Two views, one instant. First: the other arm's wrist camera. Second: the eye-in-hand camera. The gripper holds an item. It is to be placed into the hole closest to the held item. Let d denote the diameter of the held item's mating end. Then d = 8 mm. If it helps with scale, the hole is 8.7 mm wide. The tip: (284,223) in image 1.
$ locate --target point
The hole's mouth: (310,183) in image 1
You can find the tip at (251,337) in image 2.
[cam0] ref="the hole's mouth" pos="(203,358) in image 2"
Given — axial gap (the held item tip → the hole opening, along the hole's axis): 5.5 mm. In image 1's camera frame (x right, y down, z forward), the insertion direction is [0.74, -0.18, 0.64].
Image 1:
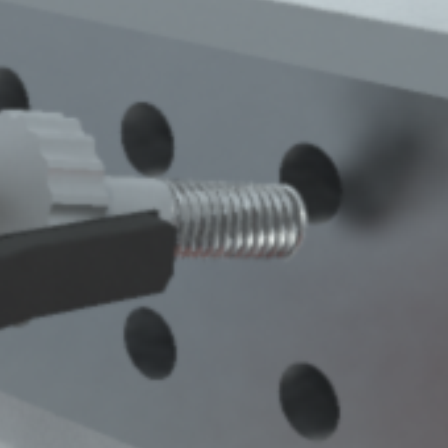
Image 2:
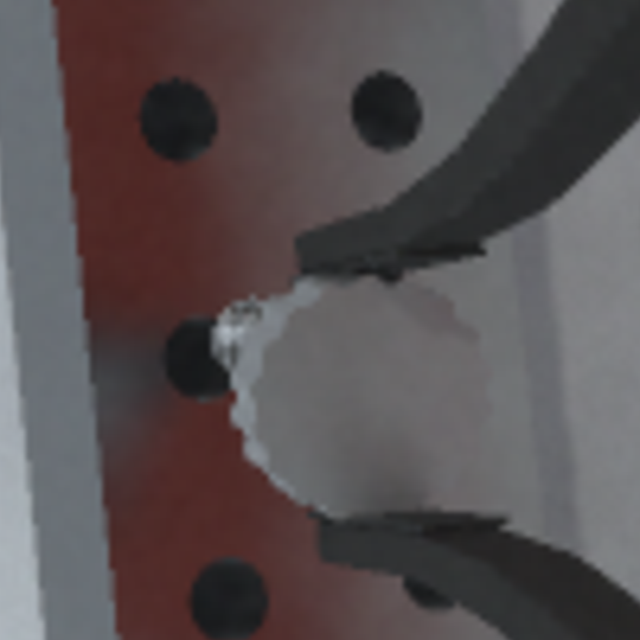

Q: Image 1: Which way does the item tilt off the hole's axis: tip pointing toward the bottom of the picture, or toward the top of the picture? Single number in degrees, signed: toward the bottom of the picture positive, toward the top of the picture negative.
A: 16
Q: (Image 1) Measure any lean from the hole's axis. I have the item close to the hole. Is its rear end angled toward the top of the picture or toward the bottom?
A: Top
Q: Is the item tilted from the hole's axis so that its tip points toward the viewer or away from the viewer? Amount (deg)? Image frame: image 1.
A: 5° toward
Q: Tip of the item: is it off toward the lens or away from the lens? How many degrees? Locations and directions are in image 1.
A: Toward the lens, 5°
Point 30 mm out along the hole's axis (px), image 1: (94,249)
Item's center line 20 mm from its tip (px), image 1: (118,216)
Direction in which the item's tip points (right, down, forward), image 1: [0.85, 0.06, 0.53]
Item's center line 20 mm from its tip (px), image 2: (316,372)
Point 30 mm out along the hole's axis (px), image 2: (363,337)
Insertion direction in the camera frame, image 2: [-0.30, 0.07, 0.95]
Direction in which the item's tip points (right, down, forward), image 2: [-0.10, -0.14, 0.98]
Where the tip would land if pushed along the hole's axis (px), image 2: (226,341)
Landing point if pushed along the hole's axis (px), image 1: (321,211)
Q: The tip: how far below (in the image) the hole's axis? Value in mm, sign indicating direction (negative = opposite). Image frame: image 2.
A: -1.4
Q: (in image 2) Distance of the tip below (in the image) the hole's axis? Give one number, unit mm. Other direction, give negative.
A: -1.4
